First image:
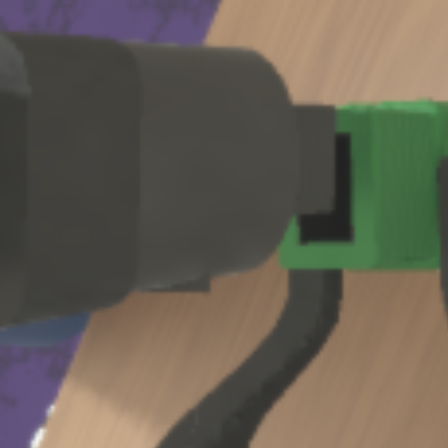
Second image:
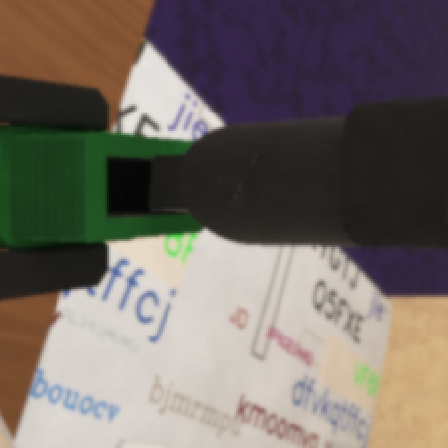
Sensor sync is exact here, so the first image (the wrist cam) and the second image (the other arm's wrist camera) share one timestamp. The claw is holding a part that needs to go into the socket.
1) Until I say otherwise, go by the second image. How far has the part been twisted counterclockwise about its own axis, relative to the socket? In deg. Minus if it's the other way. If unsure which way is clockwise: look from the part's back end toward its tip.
-6

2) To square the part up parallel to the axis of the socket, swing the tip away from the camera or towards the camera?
Towards

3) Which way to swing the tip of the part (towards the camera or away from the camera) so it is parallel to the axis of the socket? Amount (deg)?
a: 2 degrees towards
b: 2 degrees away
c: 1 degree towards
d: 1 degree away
a

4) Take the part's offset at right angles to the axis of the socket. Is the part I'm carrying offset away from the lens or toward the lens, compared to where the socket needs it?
It's offset away from the lens.

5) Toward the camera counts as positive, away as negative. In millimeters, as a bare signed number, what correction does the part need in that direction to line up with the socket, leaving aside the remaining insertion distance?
4.1

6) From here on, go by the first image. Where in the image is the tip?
[310, 155]

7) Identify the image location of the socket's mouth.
[323, 188]

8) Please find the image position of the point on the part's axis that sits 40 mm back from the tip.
[54, 172]

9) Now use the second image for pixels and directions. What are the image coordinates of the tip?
[187, 187]

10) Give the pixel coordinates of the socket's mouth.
[150, 187]

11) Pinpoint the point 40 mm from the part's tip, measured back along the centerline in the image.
[419, 181]

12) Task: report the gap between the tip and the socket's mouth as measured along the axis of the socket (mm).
2.5 mm

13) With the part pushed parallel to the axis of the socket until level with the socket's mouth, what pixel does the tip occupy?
[174, 187]

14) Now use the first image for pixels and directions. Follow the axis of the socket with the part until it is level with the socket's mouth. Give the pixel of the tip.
[323, 155]

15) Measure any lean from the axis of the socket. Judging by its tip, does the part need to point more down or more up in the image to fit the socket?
down
